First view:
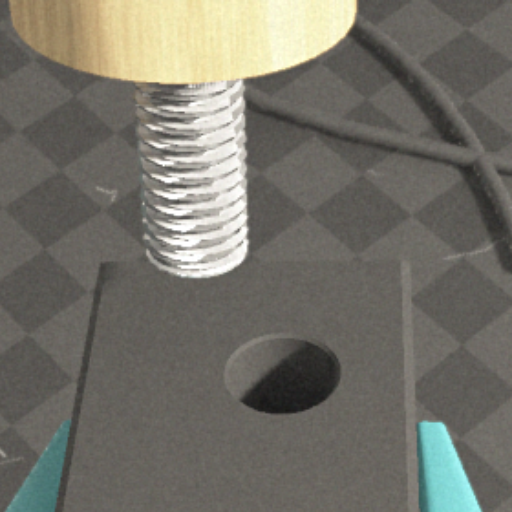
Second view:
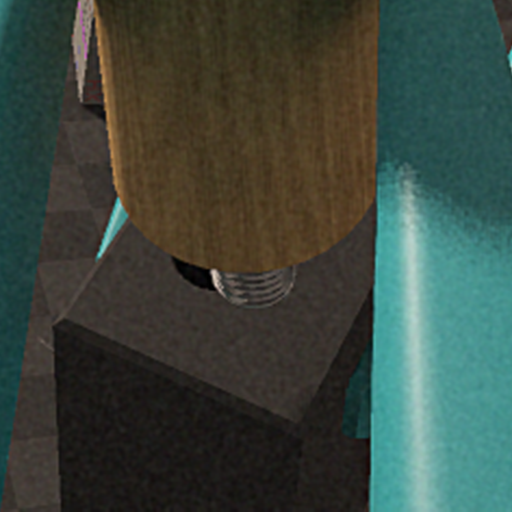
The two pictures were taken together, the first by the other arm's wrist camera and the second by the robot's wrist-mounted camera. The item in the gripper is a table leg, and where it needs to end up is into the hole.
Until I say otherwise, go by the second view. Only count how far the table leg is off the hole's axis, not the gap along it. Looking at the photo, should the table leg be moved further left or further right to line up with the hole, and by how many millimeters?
Further left, 4.8 mm

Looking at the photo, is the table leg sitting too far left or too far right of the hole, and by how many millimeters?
Too far right, 4.8 mm

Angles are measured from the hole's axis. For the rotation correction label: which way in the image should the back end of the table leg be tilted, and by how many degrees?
Right, 5°

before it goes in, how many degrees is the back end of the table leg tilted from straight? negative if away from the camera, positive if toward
+6°

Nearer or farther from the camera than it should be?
nearer

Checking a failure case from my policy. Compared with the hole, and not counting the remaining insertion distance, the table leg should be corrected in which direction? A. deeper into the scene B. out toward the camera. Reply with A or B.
A
